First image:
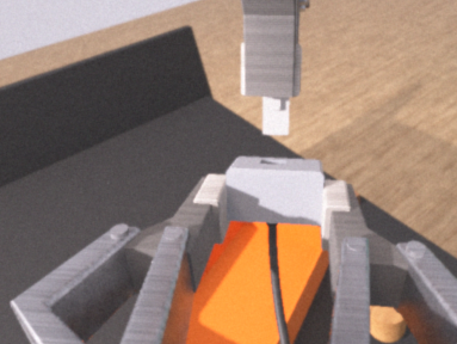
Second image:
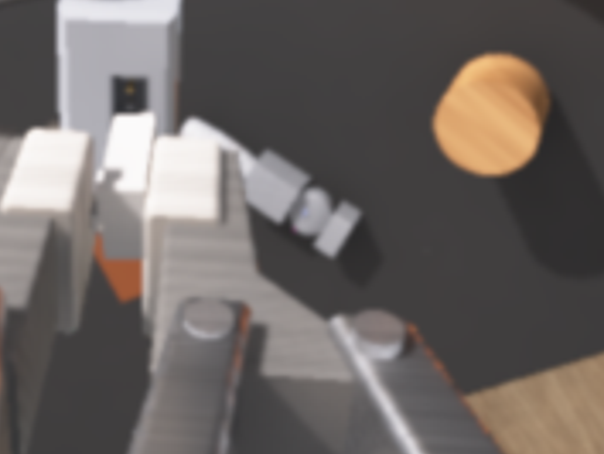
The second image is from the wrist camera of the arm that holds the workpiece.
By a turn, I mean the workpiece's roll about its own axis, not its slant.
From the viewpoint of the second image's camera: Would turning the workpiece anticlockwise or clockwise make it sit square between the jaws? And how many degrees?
6° clockwise

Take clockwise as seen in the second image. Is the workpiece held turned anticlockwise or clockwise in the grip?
anticlockwise
